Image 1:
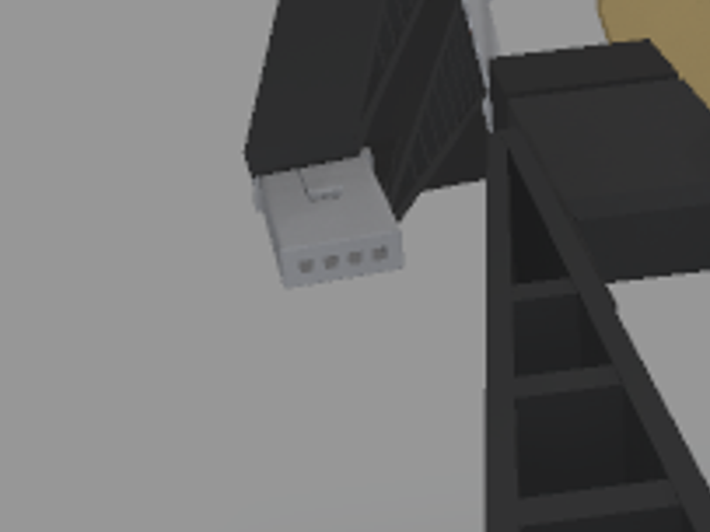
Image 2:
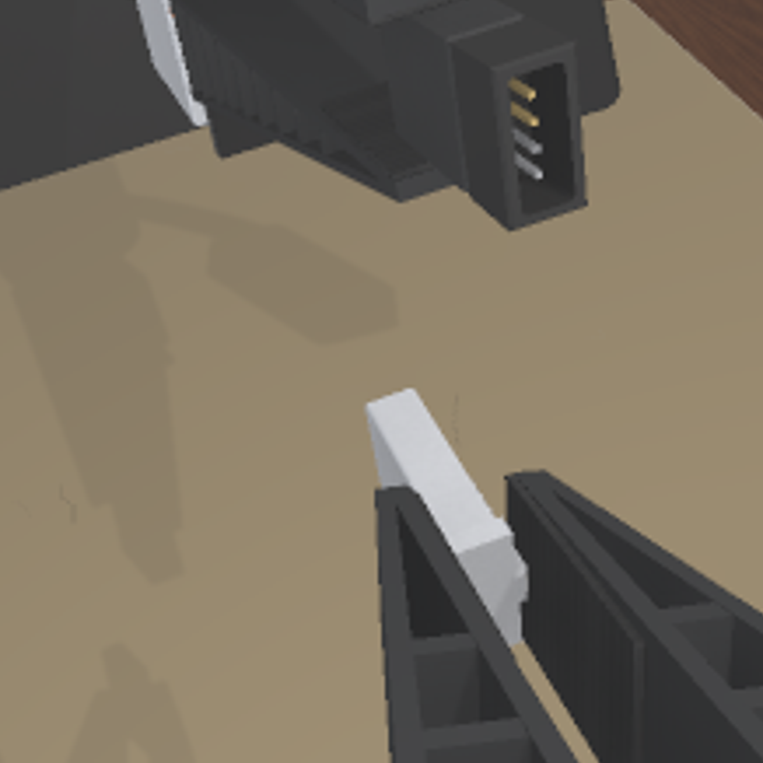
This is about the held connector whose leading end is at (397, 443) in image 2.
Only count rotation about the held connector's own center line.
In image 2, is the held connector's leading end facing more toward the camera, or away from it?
Away
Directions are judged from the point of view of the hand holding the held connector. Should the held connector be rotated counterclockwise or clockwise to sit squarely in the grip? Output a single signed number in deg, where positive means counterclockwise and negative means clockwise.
-11
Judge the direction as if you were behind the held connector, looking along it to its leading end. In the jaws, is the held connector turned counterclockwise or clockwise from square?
Counterclockwise
